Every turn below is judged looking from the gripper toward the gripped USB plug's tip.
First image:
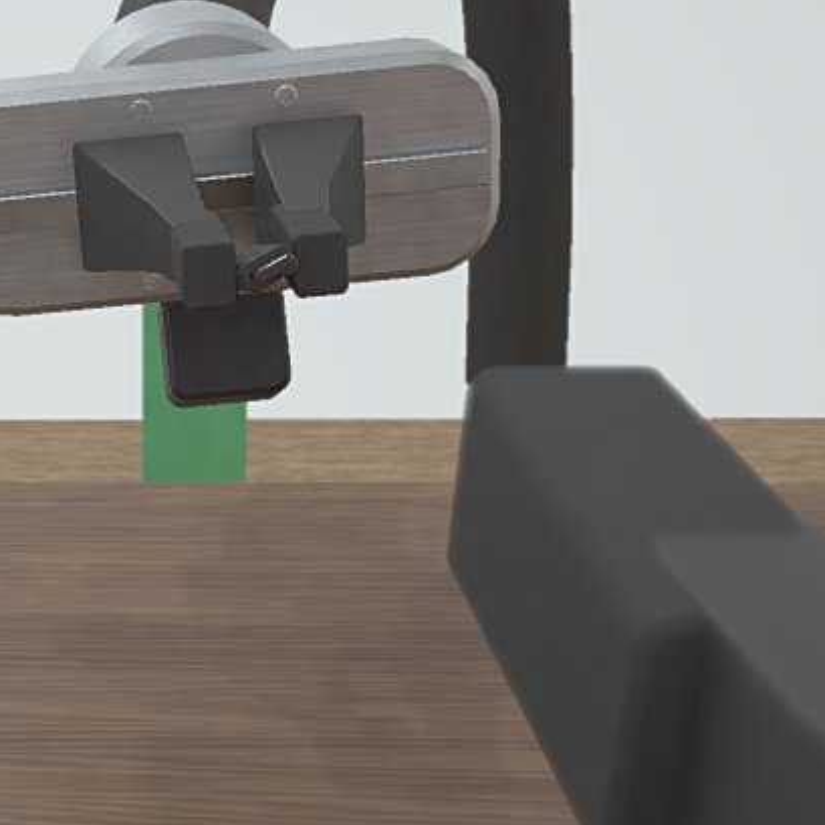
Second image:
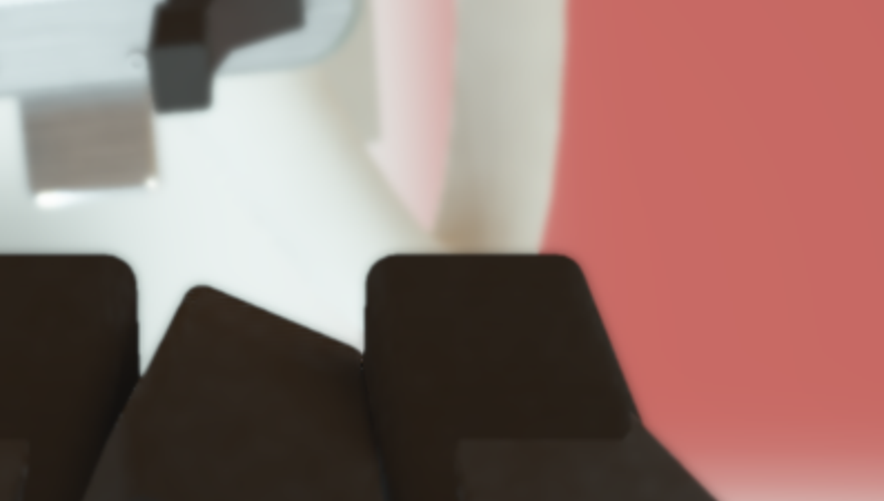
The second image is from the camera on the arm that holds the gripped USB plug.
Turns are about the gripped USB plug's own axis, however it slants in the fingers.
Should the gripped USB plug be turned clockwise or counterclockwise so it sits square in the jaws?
Counterclockwise
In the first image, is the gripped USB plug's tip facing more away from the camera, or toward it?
Toward
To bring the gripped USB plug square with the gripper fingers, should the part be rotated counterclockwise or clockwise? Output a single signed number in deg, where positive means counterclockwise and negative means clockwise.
22.9
